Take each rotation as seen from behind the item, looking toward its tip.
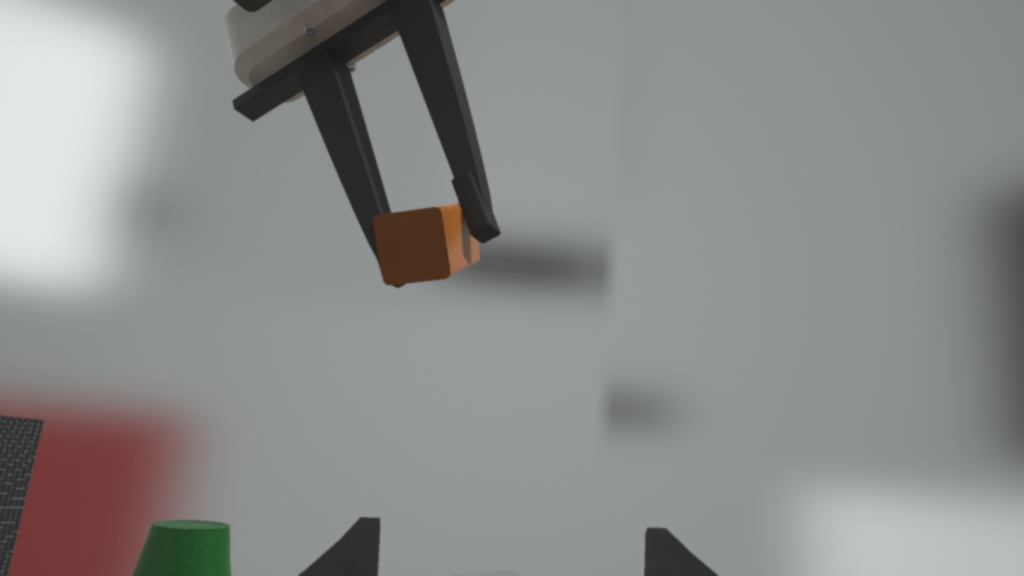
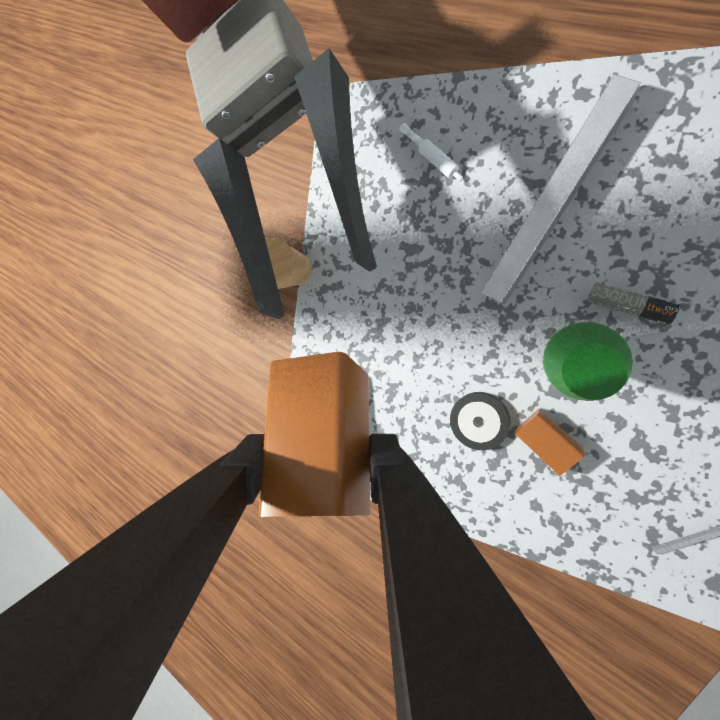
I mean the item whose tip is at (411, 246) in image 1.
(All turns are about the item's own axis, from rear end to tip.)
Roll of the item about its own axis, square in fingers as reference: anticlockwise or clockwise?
anticlockwise
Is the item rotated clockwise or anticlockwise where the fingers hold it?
anticlockwise
